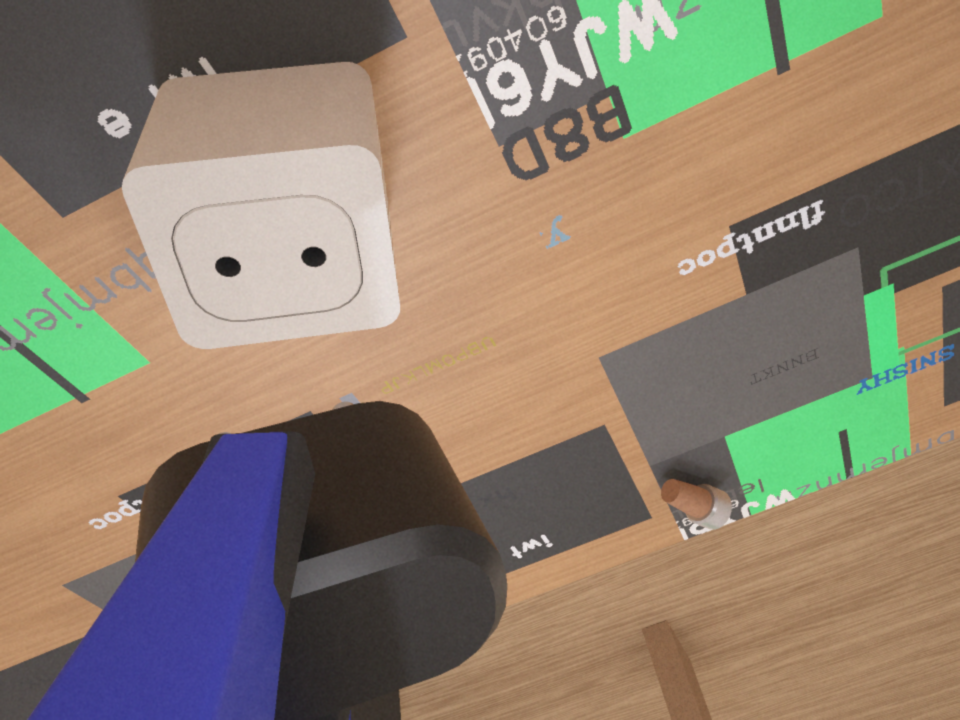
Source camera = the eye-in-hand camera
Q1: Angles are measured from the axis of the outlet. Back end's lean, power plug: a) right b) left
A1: a

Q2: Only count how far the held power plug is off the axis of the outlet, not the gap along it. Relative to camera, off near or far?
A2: Near

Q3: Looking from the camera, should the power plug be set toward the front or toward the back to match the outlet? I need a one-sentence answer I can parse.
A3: It should be set toward the back.

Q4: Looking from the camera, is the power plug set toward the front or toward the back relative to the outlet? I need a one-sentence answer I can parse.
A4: It is set toward the front.

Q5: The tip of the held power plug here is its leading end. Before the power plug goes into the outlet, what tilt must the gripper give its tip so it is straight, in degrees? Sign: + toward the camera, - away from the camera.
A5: +18°

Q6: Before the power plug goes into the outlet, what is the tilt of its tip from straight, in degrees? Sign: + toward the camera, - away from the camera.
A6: -18°

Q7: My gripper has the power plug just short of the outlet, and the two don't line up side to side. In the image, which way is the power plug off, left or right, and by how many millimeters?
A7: Right, 4.7 mm

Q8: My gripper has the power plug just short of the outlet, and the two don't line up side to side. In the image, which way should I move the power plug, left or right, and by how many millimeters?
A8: Left, 4.7 mm

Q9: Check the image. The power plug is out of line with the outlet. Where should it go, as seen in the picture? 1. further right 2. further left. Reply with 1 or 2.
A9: 2
